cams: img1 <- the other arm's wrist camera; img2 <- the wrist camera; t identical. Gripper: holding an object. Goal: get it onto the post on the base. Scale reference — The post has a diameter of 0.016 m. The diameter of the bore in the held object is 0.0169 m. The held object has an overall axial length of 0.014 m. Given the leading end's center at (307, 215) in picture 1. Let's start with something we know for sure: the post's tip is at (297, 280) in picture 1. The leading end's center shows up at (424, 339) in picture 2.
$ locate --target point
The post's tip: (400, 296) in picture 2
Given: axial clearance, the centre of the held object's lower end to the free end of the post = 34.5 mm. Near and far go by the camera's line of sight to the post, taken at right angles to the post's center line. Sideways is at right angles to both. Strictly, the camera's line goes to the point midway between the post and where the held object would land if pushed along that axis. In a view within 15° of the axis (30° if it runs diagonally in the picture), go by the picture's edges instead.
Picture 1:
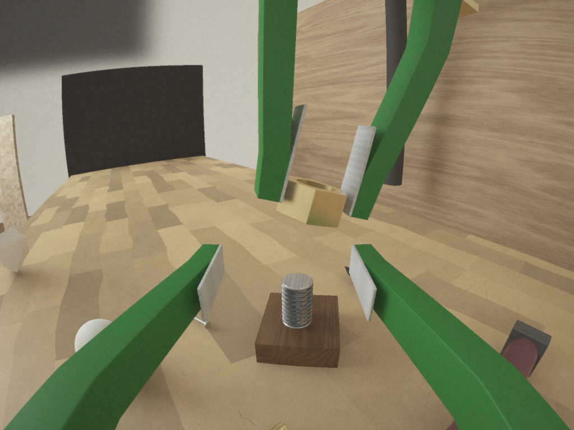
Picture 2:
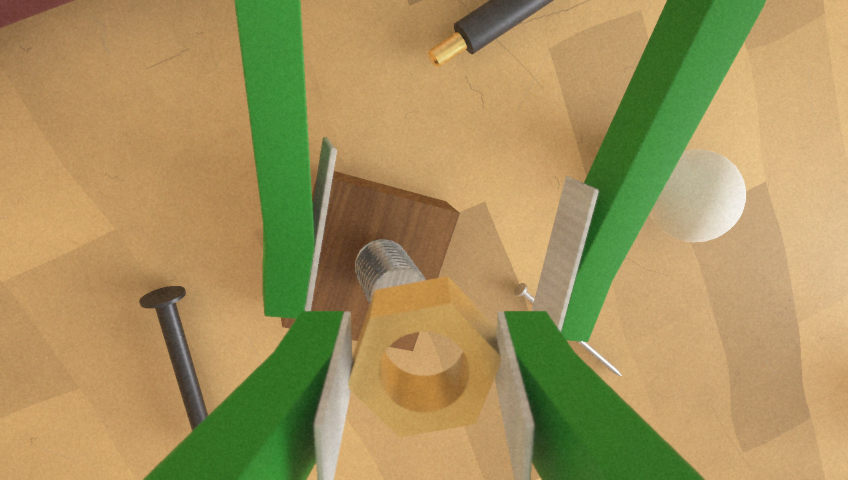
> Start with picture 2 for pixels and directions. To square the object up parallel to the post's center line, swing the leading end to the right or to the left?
left
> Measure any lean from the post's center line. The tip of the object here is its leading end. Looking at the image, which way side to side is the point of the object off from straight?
Right
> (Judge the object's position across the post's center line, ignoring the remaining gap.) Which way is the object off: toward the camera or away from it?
Toward the camera, 6 mm.
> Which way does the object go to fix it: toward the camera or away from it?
Away from the camera, 6 mm.
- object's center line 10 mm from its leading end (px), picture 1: (313, 192)
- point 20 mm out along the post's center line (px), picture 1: (297, 242)
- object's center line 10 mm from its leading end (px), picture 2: (424, 363)
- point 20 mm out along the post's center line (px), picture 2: (420, 329)
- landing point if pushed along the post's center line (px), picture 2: (388, 279)
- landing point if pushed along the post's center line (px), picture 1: (306, 284)
